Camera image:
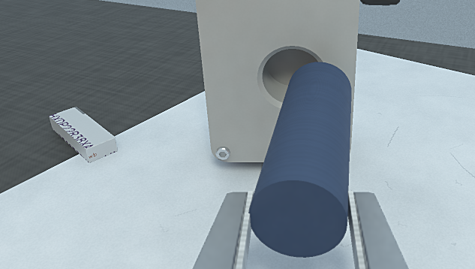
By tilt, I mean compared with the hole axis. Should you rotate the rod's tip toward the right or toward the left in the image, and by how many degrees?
Toward the left, 6°
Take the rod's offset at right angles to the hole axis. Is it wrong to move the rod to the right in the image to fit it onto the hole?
Yes
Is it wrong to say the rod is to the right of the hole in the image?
No
